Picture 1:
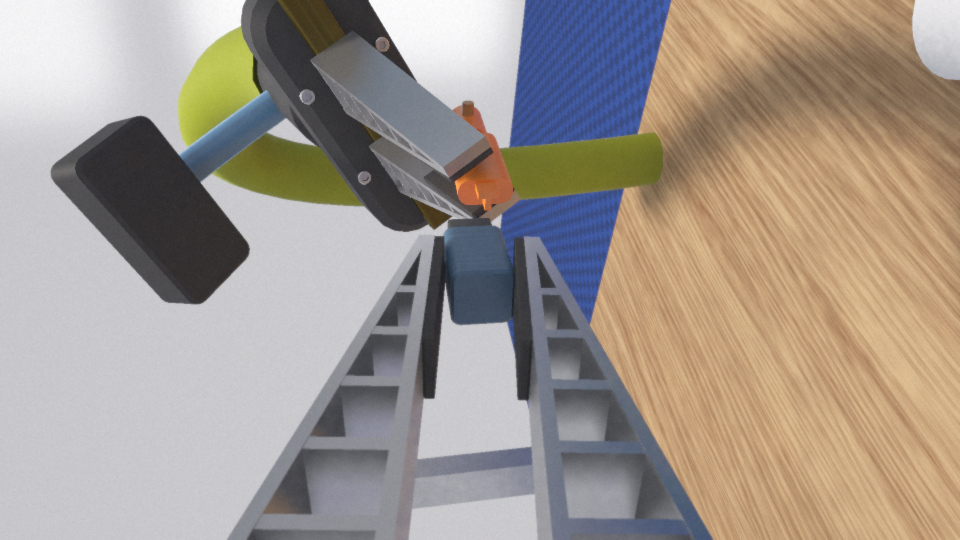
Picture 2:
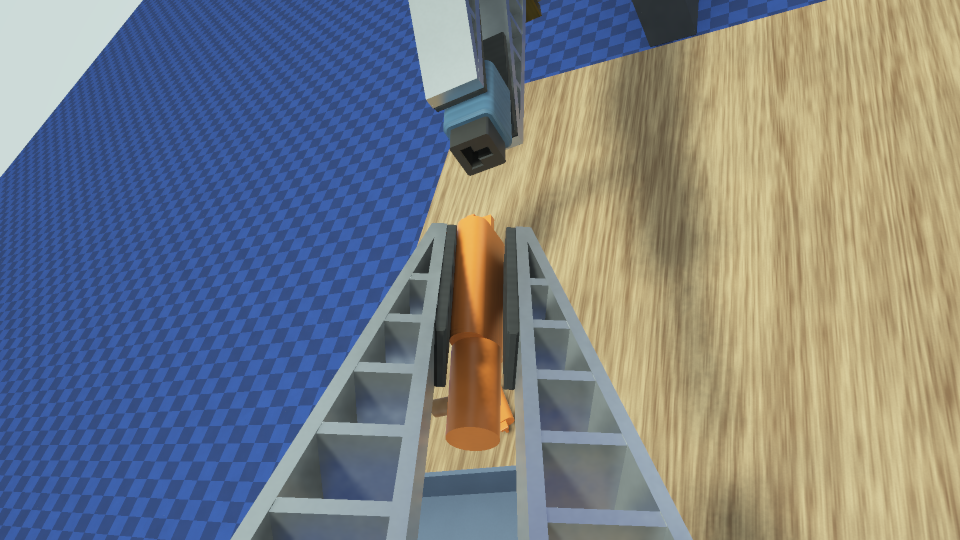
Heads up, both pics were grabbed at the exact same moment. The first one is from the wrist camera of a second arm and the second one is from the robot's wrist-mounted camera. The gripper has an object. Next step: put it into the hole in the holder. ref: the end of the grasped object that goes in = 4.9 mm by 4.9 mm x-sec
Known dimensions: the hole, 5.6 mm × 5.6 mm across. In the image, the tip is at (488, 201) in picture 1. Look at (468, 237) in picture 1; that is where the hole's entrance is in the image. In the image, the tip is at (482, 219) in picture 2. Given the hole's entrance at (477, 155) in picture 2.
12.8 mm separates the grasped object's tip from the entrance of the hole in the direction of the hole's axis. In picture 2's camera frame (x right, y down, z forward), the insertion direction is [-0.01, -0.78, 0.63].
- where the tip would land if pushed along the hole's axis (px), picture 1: (496, 228)
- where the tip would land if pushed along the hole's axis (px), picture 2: (482, 176)
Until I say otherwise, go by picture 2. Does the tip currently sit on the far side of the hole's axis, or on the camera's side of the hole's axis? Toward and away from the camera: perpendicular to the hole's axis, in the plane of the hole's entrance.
far side
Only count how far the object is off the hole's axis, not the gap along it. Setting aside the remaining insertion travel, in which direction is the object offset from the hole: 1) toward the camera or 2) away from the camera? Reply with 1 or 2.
2
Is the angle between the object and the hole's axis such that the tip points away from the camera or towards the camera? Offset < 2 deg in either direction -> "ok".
ok
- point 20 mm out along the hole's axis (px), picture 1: (459, 196)
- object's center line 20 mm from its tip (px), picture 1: (477, 163)
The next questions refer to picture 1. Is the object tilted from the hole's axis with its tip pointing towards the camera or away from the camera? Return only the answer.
away
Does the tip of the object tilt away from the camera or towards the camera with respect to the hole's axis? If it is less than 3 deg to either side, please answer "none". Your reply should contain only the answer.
none
